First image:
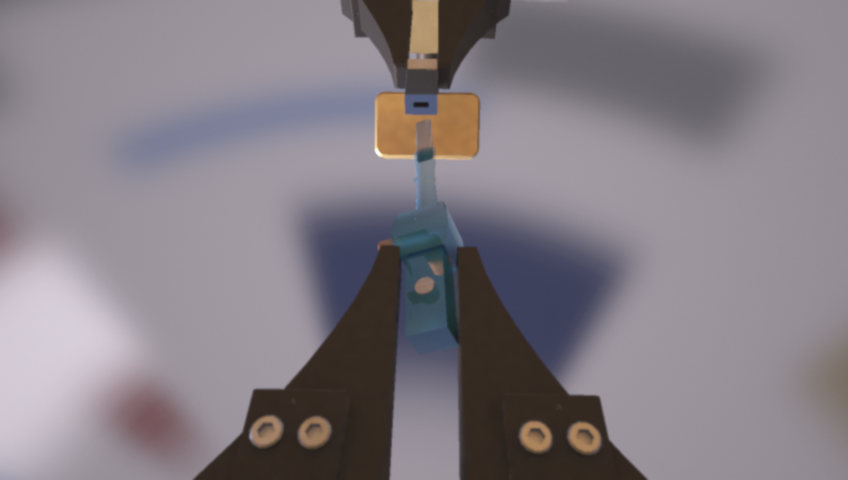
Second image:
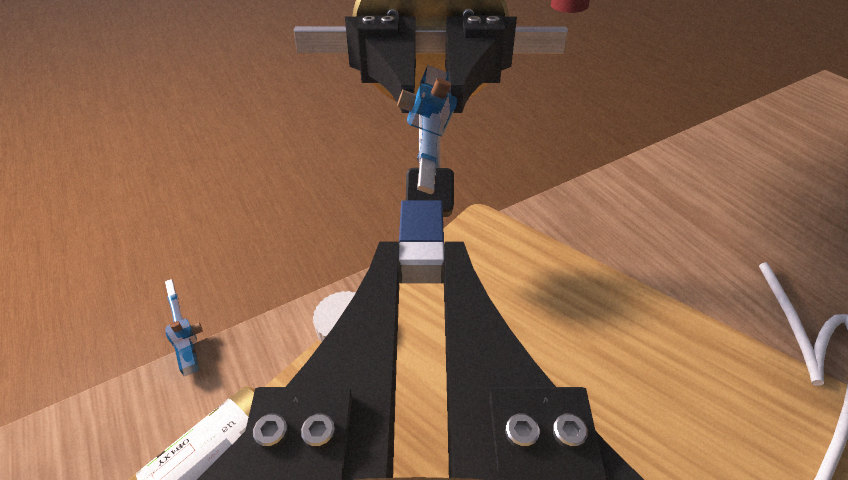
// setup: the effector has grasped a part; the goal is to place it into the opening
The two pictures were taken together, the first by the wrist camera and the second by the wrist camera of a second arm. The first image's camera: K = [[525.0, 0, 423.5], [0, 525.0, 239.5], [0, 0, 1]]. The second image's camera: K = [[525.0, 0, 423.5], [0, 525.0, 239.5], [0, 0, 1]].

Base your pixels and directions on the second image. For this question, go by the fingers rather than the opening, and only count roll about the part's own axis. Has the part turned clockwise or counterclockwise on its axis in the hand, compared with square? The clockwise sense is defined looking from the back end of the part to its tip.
Counterclockwise
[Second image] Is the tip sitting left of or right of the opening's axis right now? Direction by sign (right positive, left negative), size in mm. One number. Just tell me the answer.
1.1
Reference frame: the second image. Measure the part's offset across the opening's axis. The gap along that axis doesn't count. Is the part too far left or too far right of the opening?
right
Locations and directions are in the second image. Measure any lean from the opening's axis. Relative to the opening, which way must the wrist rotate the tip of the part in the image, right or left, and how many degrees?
Right, 3 degrees
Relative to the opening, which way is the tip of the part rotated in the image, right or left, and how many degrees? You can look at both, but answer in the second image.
Left, 3 degrees
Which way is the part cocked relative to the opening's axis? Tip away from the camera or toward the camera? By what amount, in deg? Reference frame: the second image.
1° toward
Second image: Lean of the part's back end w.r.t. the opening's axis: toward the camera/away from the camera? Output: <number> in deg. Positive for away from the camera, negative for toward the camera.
1
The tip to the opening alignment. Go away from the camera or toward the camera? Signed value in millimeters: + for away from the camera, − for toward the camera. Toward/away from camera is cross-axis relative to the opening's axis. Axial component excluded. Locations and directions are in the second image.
-1.9
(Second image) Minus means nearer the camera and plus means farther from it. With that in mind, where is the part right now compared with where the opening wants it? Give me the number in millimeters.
+1.9 mm
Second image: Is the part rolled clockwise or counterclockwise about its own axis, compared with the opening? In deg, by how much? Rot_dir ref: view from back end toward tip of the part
21° counterclockwise
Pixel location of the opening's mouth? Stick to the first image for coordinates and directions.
(421, 104)
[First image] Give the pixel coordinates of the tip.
(423, 122)
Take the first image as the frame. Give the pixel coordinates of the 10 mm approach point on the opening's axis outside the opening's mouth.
(420, 122)
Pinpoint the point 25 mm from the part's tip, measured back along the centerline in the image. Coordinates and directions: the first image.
(425, 173)
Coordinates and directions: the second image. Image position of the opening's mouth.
(421, 212)
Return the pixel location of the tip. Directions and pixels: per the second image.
(425, 189)
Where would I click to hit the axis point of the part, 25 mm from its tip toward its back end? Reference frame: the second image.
(429, 146)
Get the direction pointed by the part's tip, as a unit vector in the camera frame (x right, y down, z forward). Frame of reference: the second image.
[-0.05, 0.64, -0.76]
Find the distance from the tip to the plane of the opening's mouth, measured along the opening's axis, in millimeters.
13.0
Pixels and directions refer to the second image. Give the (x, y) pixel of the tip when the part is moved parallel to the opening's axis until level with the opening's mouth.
(425, 217)
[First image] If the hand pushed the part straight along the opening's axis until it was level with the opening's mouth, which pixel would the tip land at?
(424, 100)
